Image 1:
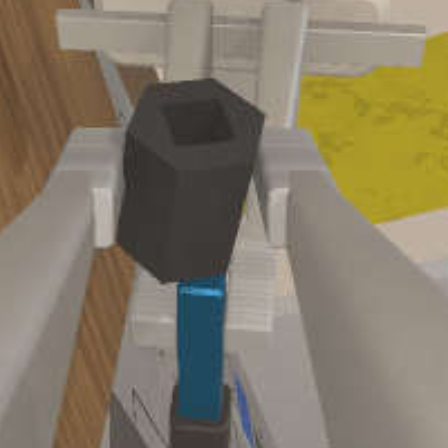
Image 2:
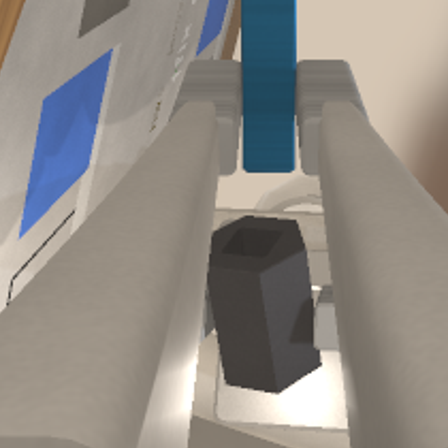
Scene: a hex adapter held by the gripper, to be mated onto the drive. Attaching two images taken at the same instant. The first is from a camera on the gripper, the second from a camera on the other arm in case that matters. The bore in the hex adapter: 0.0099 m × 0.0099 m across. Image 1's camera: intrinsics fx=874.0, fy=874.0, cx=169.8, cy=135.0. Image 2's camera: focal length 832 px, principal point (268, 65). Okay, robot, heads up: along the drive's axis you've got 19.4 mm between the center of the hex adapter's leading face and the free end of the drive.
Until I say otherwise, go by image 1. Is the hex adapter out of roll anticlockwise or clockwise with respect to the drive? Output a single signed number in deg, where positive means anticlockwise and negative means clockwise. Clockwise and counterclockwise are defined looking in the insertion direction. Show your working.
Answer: Across its leading end, its midline runs from (119, 244) to (235, 227)
Matched to the drive, that would run from (119, 225) to (238, 245)
So it's rolled about 23° anticlockwise
So: 23

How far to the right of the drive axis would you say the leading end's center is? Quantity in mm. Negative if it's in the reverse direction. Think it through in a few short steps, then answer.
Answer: Leading end at (178, 235), drive at (202, 274)
Gap along the axis ≈ 19.4 mm
Pushed straight on, it lands at (179, 311)
Its miss has a component of 22.5 px to the left
Scale that way ≈ 5.07 px/mm
Offset = 22.5 / 5.07 = 4.4 mm
So: -4.4

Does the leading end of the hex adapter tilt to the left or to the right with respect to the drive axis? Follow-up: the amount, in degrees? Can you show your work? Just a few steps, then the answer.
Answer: Leading end at (178, 235)
20 mm back along its center line: (191, 157)
If it were straight, that would be at (177, 145)
The difference has a component of 13.9 px to the right
At about 6.05 px/mm, that's 13.9 / 6.05 = 2.3 mm
Its back end leans asin(2.3 / 20) = 7° that way, so its leading end points to the left
So: 7 degrees left

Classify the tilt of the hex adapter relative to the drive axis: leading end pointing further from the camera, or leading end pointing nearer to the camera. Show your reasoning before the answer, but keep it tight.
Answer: Leading end at (178, 235)
20 mm back along its center line: (191, 157)
If it were straight, that would be at (177, 145)
The difference has a component of 10.1 px nearer to the camera
At about 3.6 px/mm, that's 10.1 / 3.6 = 2.8 mm
Its back end leans asin(2.8 / 20) = 8° that way, so its leading end points further from the camera
So: further

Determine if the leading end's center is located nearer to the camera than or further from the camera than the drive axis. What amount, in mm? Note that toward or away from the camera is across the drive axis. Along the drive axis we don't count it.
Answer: 9.9 mm nearer

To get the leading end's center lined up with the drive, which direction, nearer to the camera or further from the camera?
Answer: further
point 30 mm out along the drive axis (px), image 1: (203, 155)
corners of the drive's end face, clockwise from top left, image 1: (184, 259), (223, 262), (220, 290), (180, 287)
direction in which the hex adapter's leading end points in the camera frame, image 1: [-0.10, 0.72, 0.69]
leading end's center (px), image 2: (252, 242)
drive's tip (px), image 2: (268, 165)
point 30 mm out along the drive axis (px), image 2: (268, 316)
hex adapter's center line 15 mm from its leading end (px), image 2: (262, 305)
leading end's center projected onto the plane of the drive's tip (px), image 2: (251, 149)

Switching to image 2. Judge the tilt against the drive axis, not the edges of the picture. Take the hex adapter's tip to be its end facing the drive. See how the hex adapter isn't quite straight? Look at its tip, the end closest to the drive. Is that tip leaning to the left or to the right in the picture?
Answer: Left

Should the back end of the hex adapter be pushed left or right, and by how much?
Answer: Left, 8°

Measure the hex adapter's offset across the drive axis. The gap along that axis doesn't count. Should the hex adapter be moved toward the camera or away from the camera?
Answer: toward the camera

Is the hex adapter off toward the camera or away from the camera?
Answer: away from the camera

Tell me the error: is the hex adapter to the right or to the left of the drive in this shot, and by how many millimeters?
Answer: To the left, 3.2 millimeters
